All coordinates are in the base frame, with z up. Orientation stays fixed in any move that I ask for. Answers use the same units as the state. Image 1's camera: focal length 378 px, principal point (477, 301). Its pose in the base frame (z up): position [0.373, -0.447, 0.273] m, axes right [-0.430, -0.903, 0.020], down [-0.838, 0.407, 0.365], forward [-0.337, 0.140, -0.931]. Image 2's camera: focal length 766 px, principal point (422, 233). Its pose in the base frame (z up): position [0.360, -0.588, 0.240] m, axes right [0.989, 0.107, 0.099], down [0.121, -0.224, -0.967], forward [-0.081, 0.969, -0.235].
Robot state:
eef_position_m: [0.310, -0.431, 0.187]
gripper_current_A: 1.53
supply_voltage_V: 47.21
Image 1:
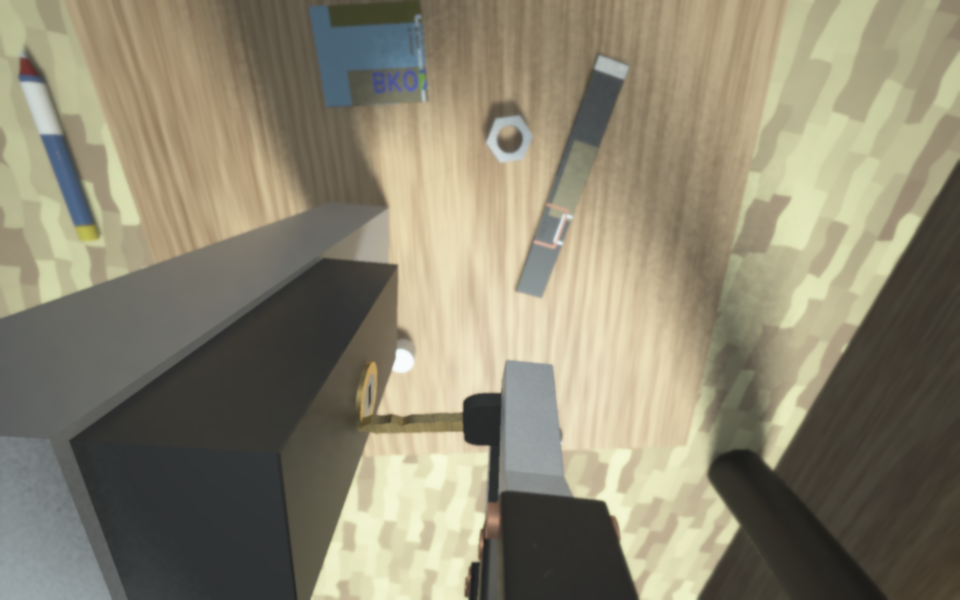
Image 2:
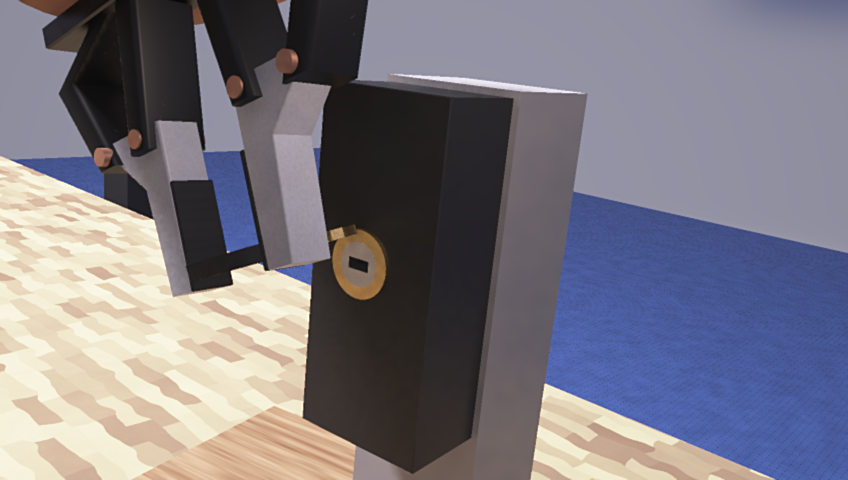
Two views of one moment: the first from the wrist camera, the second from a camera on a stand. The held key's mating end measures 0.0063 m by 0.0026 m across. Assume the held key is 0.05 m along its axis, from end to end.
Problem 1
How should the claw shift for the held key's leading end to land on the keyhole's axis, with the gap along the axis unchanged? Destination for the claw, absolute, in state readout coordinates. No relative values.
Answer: [0.312, -0.432, 0.178]

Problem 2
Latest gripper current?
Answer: 1.53 A
